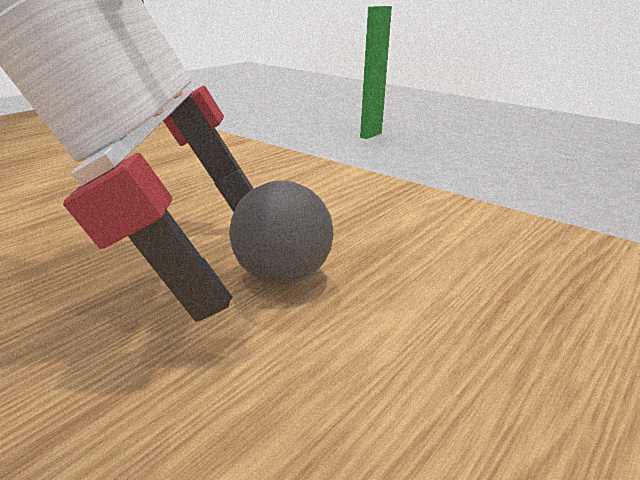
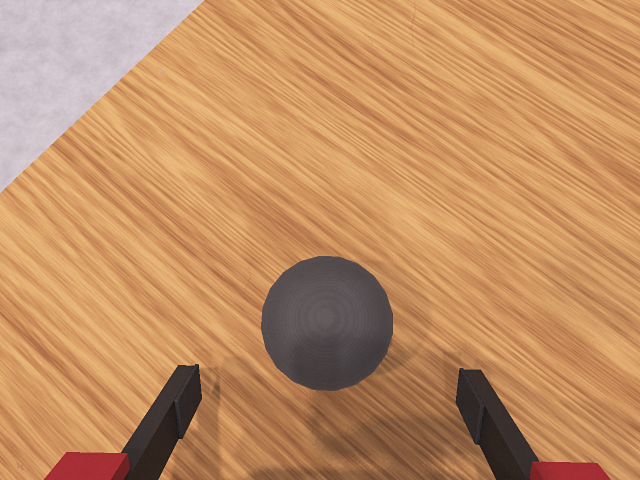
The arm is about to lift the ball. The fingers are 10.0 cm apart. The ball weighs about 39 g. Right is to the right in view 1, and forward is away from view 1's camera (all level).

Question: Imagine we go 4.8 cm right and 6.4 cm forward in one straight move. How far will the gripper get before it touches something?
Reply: About 3.3 cm
